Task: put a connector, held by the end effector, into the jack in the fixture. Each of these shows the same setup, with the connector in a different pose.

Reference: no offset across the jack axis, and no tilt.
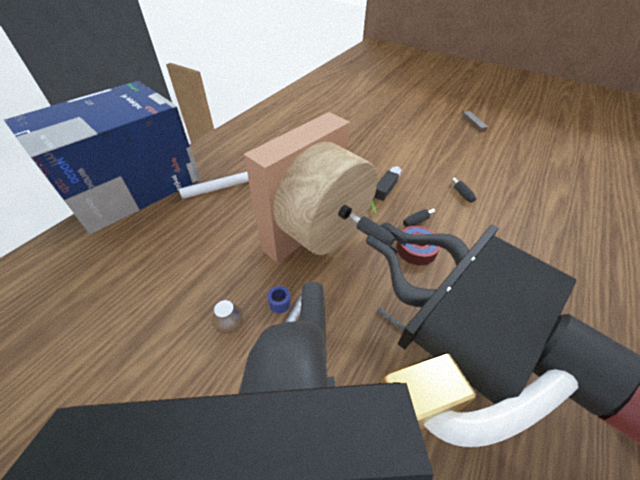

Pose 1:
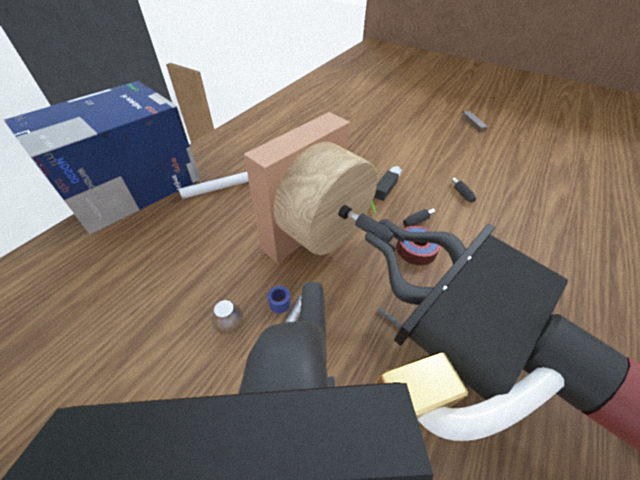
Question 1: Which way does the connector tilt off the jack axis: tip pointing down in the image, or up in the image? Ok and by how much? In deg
Down, 2°

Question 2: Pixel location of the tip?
[348, 213]

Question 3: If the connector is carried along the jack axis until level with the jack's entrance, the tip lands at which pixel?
[348, 213]

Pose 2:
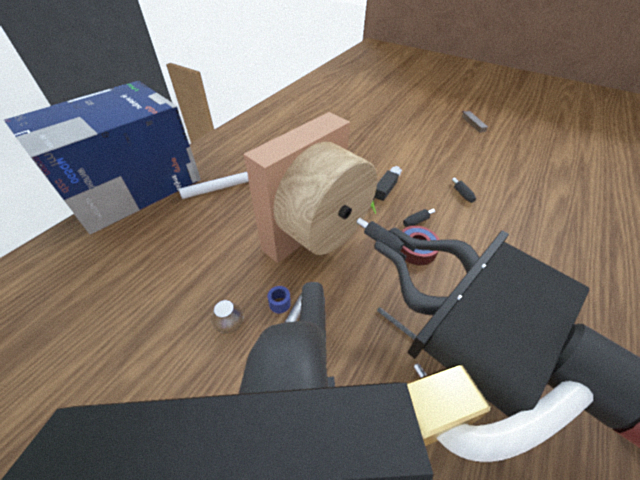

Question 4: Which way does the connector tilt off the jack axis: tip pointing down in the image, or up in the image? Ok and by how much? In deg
0°

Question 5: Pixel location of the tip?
[357, 220]

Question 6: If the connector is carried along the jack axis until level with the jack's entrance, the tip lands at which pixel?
[347, 213]

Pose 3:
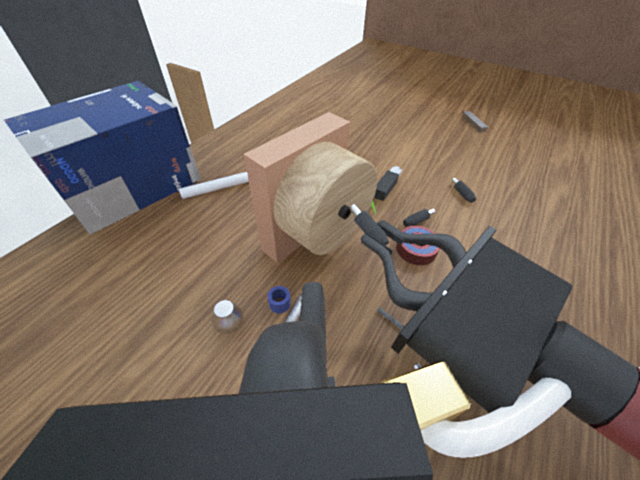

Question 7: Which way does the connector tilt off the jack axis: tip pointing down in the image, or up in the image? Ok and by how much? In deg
Up, 16°

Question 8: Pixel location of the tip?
[351, 206]

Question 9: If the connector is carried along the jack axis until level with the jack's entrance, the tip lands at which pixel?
[348, 204]

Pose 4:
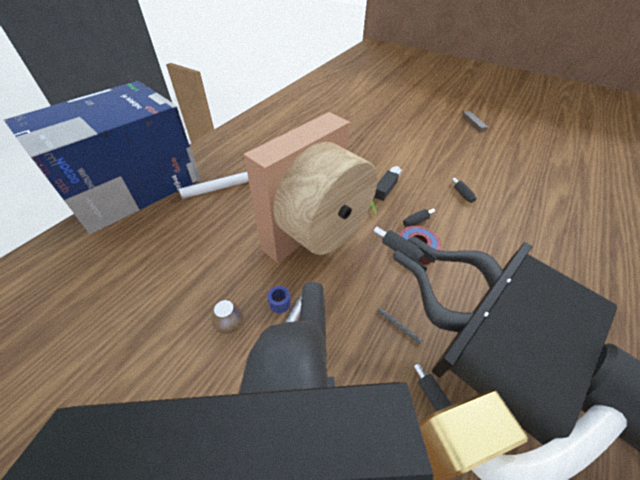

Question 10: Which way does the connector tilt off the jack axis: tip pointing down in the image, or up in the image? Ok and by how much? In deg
0°

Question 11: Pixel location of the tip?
[374, 229]

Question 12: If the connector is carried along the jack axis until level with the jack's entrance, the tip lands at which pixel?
[347, 211]

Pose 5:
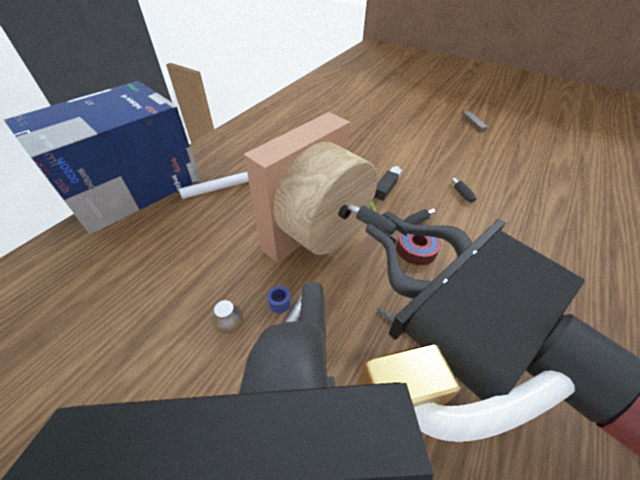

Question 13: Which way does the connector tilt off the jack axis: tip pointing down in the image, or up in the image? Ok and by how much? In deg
Down, 3°

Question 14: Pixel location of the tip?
[349, 206]

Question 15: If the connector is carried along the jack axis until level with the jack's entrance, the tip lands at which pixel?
[348, 205]

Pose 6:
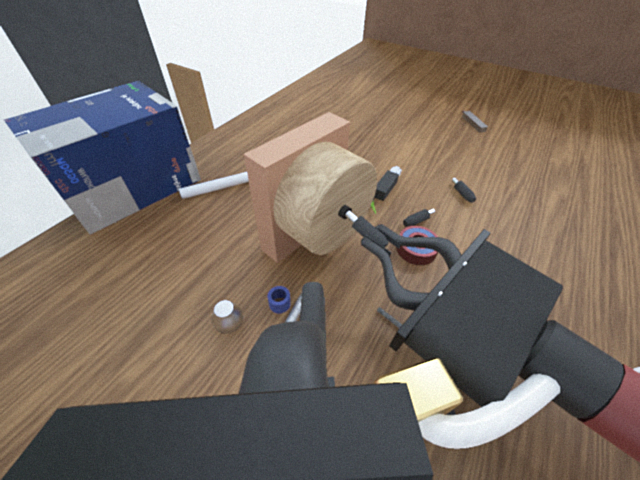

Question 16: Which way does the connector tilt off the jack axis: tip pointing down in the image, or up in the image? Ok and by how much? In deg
Up, 8°

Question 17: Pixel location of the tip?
[346, 212]

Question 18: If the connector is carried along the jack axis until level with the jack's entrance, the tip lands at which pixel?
[346, 212]

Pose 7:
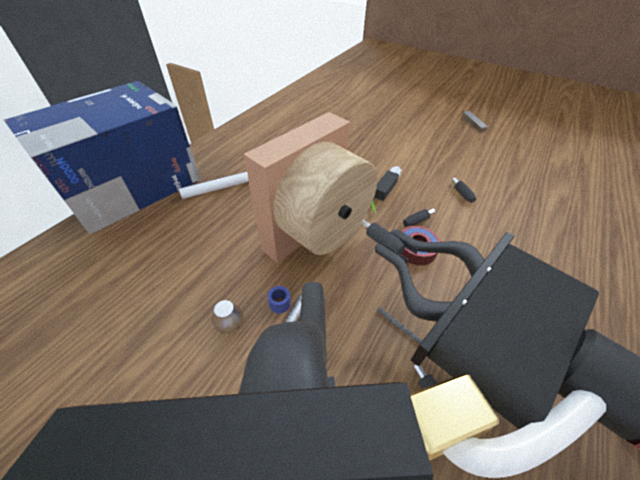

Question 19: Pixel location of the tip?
[362, 222]

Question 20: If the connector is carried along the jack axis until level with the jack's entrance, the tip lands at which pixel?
[347, 212]
